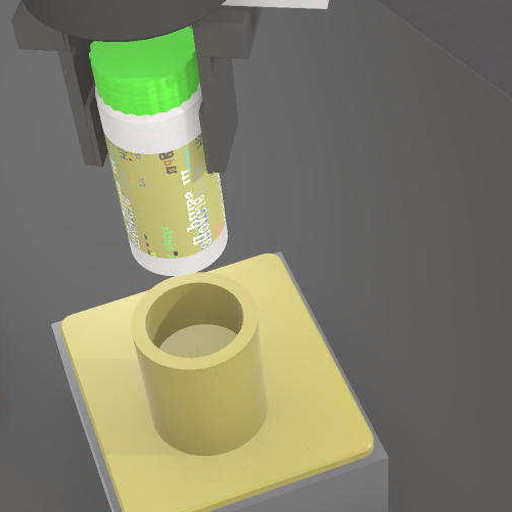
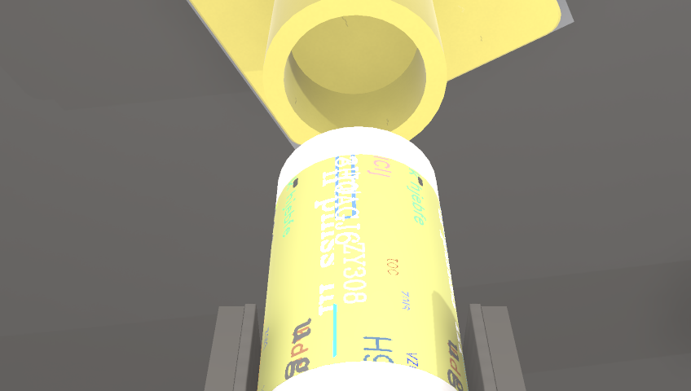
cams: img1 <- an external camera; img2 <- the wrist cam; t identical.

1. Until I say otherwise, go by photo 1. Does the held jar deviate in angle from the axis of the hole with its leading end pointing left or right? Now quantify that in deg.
0°
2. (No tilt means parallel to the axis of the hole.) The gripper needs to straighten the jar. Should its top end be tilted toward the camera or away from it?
away
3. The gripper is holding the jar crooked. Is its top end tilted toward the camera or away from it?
toward
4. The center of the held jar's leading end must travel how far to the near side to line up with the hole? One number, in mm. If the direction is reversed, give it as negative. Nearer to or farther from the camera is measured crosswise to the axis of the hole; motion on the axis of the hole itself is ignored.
-1.1
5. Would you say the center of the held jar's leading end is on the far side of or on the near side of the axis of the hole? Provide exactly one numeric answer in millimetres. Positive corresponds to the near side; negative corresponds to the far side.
+1.1
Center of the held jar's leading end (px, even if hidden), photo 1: (179, 242)
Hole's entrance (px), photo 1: (194, 319)
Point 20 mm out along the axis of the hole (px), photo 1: (187, 281)
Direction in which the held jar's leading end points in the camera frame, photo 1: [0.09, 0.62, 0.78]
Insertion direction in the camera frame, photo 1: [0.09, 0.65, 0.75]
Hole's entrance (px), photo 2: (354, 81)
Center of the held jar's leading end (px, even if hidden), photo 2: (356, 185)
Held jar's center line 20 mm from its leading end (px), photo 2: (358, 253)
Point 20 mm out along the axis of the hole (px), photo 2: (355, 125)
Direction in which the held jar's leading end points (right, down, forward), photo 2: [0.00, -0.65, 0.76]
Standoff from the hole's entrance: 40.8 mm
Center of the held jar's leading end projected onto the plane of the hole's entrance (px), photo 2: (354, 85)
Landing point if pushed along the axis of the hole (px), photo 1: (193, 321)
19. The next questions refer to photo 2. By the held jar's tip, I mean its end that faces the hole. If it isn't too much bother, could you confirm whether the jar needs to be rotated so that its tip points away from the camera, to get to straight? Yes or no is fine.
Yes
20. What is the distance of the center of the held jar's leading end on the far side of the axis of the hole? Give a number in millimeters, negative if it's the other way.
+1.2
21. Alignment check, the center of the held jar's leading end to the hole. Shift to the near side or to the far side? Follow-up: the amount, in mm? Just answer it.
1.2 mm to the near side
